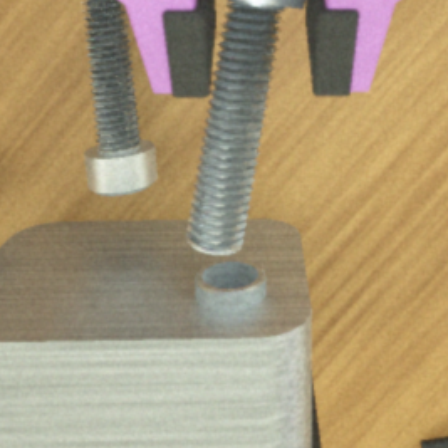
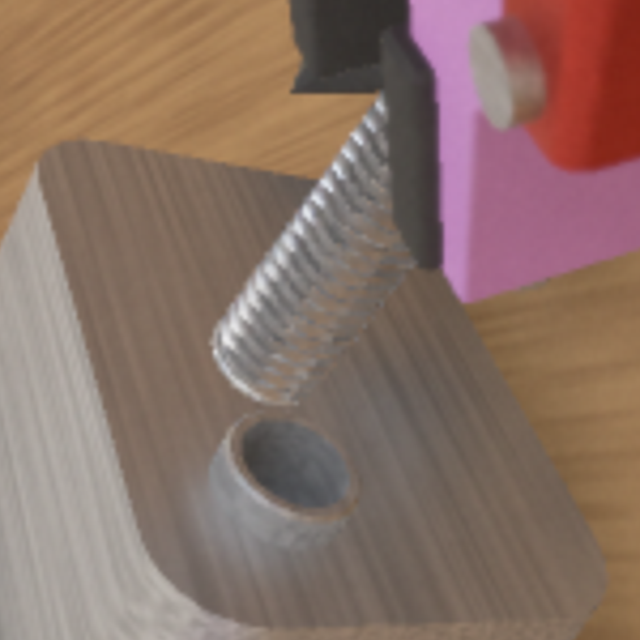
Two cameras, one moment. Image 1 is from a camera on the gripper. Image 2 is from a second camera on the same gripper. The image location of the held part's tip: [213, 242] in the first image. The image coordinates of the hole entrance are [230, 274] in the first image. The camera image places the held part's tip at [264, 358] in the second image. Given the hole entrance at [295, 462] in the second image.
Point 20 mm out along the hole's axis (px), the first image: [228, 169]

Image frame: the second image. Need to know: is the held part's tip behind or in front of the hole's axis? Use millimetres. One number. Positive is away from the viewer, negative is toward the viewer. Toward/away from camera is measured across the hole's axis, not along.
-2.2

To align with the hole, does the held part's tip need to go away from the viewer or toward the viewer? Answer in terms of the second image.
Away
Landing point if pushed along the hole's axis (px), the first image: [214, 293]

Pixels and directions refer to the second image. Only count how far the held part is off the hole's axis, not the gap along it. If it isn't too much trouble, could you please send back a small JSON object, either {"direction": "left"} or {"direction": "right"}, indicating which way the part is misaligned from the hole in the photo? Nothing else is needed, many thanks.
{"direction": "left"}

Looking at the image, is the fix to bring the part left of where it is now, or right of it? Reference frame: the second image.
The fix is to bring it right.
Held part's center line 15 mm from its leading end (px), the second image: [351, 243]
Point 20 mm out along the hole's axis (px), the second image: [398, 289]

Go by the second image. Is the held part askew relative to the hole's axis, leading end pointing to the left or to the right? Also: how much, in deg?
6° left

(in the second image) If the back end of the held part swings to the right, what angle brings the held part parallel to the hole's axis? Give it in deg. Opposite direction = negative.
-6

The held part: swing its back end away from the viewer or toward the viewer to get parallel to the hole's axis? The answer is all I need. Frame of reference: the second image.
Away

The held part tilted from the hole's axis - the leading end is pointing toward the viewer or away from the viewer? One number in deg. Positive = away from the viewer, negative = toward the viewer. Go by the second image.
+9
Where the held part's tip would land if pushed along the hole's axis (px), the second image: [219, 439]
